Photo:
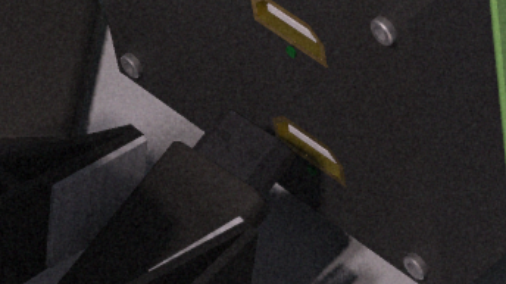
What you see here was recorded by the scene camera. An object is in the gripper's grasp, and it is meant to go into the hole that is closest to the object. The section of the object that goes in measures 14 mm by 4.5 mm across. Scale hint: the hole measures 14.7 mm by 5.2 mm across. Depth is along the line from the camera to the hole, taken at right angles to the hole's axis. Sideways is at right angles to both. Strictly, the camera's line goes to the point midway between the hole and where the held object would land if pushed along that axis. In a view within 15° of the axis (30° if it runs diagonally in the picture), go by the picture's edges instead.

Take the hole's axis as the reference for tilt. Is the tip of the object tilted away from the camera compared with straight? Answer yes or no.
no
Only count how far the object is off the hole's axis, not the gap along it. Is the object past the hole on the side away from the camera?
No
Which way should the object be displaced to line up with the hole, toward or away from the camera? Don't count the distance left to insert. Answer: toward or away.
away
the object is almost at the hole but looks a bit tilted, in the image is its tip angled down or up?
its tip is angled up.
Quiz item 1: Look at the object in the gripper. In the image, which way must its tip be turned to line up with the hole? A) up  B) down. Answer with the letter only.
B
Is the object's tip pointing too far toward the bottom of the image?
No
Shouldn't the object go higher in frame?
No
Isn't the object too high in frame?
Yes
